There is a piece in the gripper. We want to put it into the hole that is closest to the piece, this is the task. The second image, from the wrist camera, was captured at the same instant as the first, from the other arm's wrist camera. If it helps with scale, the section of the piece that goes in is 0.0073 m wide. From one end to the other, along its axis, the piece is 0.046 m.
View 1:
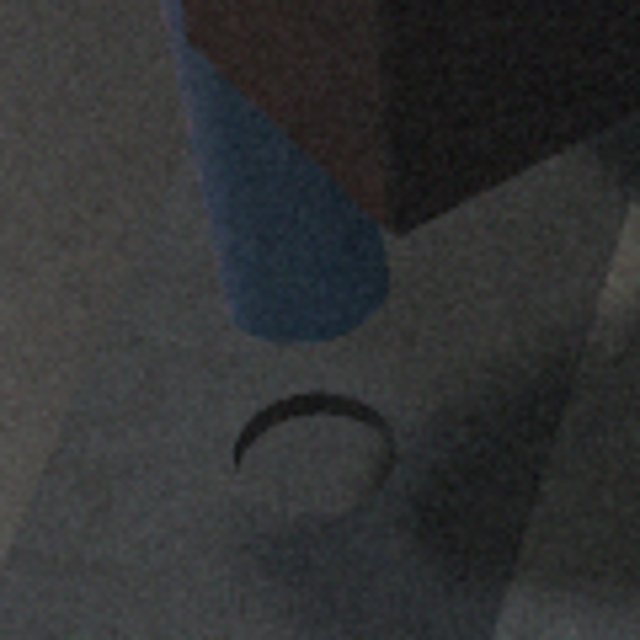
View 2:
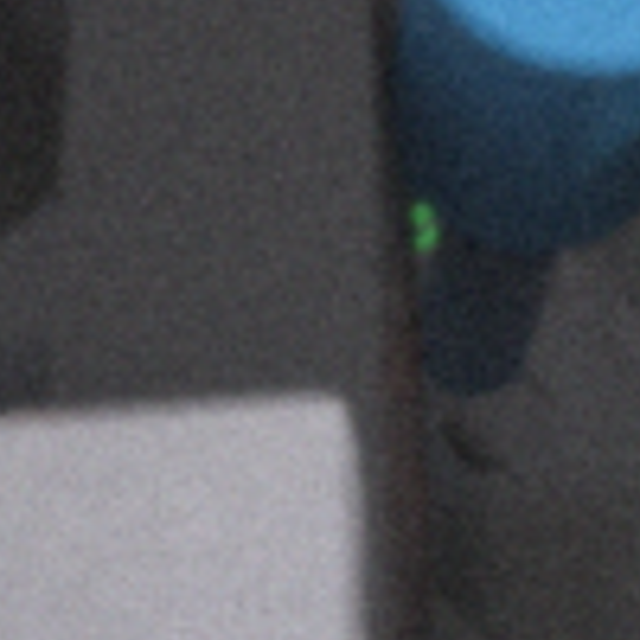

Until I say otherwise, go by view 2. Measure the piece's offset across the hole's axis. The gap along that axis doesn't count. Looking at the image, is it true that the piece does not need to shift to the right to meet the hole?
No
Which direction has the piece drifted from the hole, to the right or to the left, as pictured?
It has drifted to the left.
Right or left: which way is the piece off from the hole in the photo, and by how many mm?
Left, 1.0 mm
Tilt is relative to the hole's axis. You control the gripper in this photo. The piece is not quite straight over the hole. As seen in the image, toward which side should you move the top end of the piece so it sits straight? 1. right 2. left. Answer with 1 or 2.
2
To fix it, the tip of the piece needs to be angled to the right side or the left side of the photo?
It needs to be angled to the right side.
